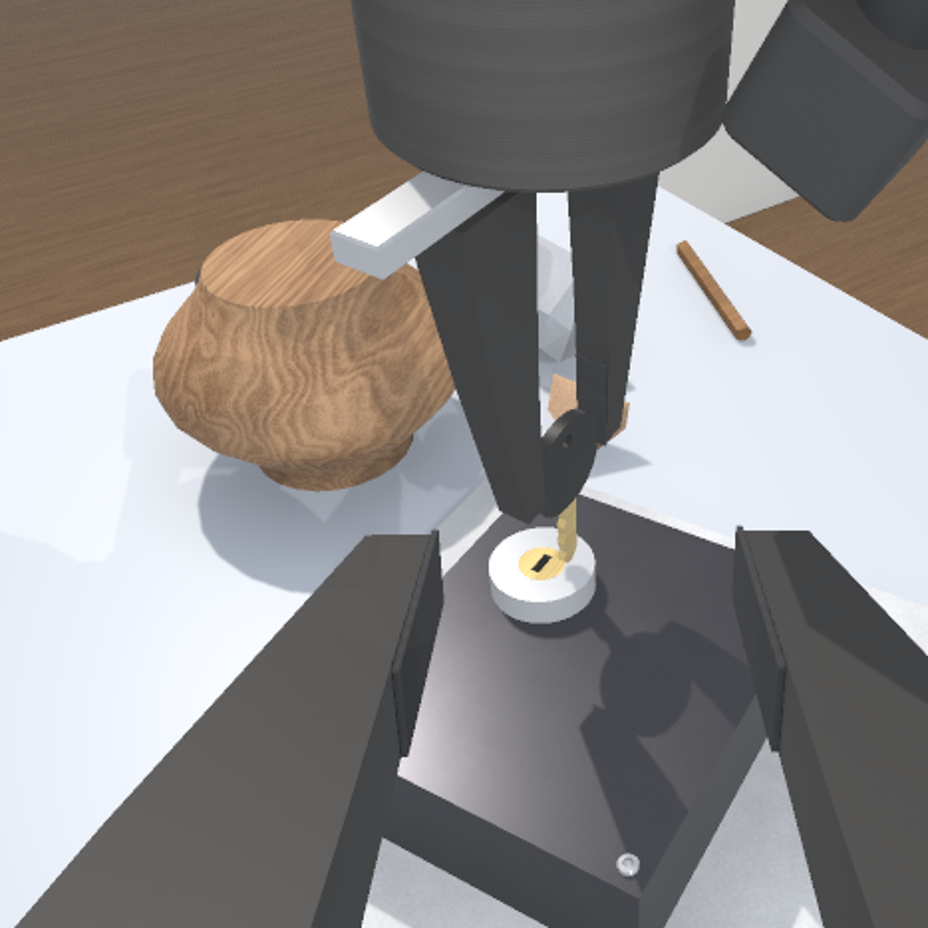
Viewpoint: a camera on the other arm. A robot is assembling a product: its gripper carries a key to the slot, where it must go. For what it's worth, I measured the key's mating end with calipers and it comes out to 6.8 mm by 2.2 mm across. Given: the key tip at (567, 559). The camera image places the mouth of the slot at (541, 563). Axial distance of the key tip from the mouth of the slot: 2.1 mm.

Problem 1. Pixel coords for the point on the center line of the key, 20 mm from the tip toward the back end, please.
(565, 506)

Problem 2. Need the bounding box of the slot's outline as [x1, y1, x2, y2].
[531, 553, 552, 573]

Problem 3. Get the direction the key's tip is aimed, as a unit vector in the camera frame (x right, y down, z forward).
[0.01, 0.70, 0.72]

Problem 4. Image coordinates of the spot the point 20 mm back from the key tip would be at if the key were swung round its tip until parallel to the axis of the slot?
(563, 503)

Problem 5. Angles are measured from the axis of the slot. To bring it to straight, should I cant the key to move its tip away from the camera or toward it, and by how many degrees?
Tip toward the camera, 4°

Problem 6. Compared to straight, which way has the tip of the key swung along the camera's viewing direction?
Away from the camera

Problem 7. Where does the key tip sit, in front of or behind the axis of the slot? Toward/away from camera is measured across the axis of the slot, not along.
In front

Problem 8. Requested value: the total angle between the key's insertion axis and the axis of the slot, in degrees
4
